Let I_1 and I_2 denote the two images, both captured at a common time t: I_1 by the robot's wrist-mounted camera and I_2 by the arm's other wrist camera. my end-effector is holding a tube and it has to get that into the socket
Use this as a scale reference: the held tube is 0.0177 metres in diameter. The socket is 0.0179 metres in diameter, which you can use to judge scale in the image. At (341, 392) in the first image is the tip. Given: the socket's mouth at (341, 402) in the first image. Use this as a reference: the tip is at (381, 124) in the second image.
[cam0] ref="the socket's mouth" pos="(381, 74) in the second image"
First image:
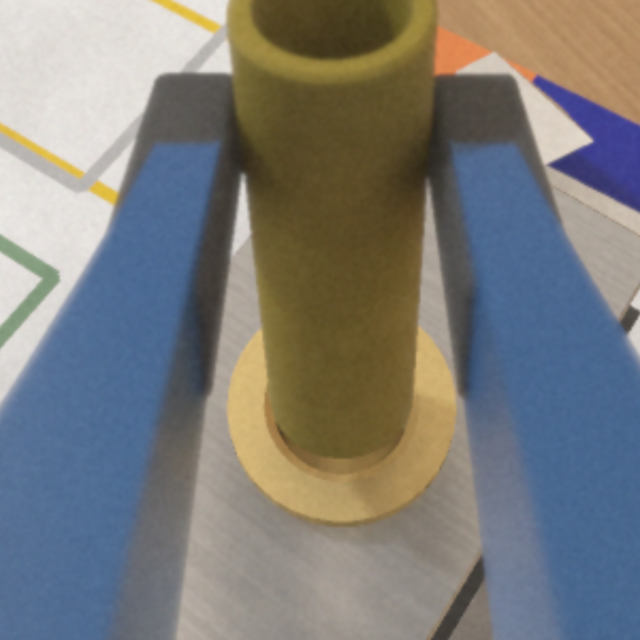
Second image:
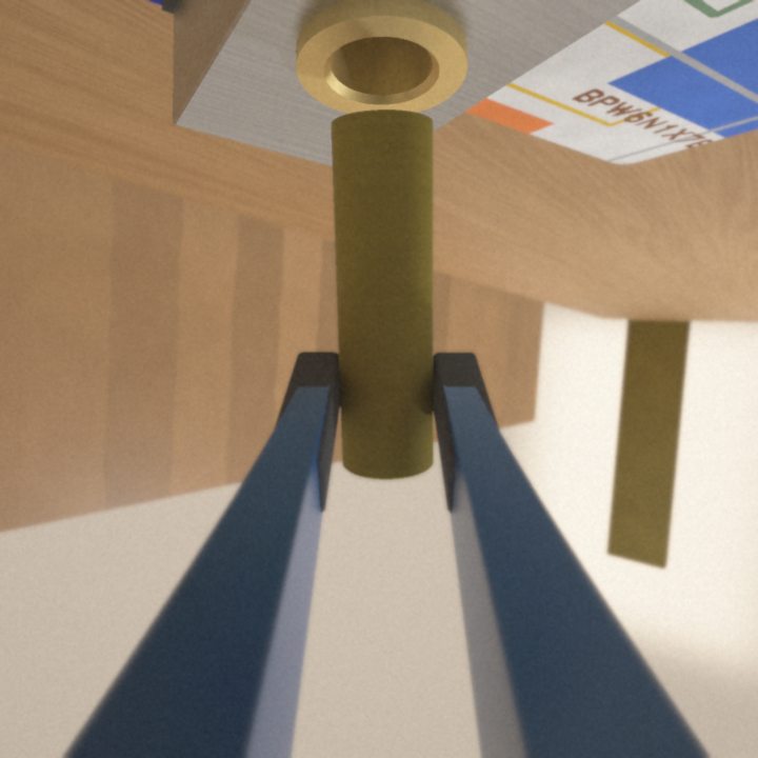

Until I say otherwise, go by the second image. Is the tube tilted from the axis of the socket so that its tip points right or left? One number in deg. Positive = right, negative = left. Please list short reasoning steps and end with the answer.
Tip at (381, 124)
50 mm back along its center line: (386, 405)
If it were straight, that would be at (382, 413)
The difference has a component of 4.2 px right
At about 5.55 px/mm, that's 4.2 / 5.55 = 0.8 mm
Its tail end leans asin(0.8 / 50) = 1° that way, so its tip points left
Answer: -1

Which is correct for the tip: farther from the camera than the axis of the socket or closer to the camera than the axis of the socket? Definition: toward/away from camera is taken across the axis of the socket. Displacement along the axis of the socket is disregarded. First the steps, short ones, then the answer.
The second image: tip at (381, 124), socket at (381, 74)
The first image: tip at (341, 392), socket at (341, 402)
Let g be the gap along the axis, d the offset away from the second image's camera, and s the offset to the right in the second image
s ≈ 0.0 mm
In the second image it looks 7.6 mm out along the axis: 0.86 g + 0.51 d = 7.6
In the first image it looks 1.3 mm out along the axis: 0.29 g + 0.96 d = 1.3
Solving: g = 9.8 mm, d = -1.6 mm
Answer: Closer

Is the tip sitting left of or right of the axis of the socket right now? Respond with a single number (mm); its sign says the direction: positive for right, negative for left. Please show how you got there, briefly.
Tip at (381, 124), socket at (381, 74)
Gap along the axis ≈ 9.9 mm
Pushed straight in, it lands at (381, 68)
Its miss has a component of 0.1 px right
Scale that way ≈ 5.7 px/mm
Offset = 0.1 / 5.7 = 0.0 mm
Answer: 0.0

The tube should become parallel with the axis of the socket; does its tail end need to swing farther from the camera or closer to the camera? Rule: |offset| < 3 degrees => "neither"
Closer
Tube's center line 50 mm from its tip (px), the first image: (334, 105)
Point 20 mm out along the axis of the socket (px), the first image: (341, 351)
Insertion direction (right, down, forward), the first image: [0.02, 0.51, 0.86]
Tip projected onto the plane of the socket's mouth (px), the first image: (341, 415)
